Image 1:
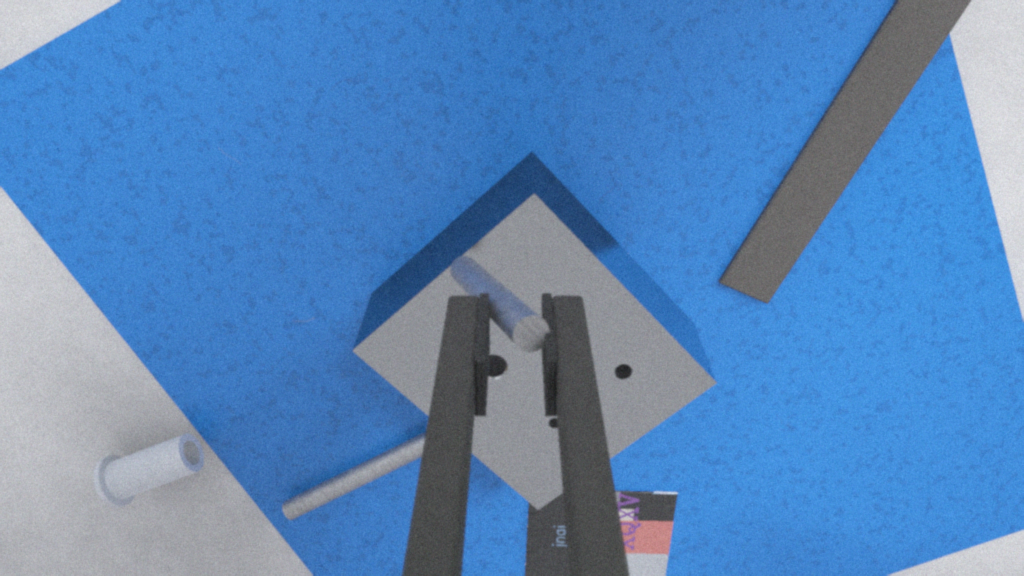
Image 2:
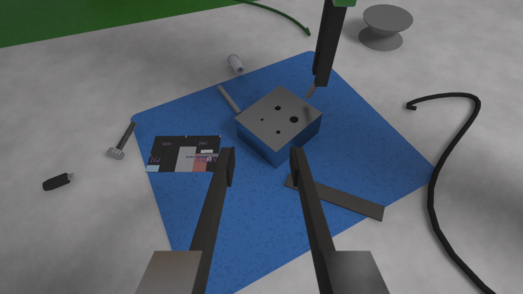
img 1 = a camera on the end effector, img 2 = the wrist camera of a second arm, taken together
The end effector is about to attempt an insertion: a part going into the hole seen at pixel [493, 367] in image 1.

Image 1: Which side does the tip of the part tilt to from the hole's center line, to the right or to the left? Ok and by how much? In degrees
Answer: Left, 14 degrees
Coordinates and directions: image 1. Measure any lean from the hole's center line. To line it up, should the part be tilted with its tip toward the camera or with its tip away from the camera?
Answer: Tilt it 15° with its tip toward the camera.
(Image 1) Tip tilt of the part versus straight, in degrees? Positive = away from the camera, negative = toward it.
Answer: +15°
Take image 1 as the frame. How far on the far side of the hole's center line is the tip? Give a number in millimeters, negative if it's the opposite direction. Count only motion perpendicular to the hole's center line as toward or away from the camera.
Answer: -34.8
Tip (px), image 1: (464, 269)
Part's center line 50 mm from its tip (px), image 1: (514, 318)
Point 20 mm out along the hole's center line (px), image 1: (491, 406)
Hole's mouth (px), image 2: (277, 107)
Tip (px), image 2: (307, 96)
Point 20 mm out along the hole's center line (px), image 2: (278, 95)
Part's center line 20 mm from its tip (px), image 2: (313, 87)
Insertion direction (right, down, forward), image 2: [0.03, 0.58, 0.82]
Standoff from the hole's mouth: 10.0 mm
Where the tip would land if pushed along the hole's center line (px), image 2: (306, 102)
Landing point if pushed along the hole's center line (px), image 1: (466, 253)
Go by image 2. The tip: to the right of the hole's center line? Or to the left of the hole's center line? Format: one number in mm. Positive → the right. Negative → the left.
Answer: 34.2
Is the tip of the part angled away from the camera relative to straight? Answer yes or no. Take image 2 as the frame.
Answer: yes
